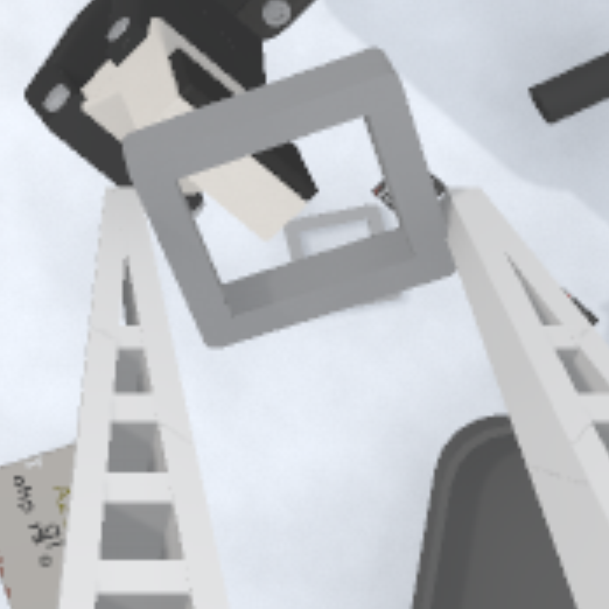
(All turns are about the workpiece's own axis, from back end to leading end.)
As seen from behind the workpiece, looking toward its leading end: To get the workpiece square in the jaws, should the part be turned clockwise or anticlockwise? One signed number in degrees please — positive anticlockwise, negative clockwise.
-24.0

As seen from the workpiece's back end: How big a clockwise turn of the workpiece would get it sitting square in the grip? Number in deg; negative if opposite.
24.0

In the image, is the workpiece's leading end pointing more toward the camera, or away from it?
Away
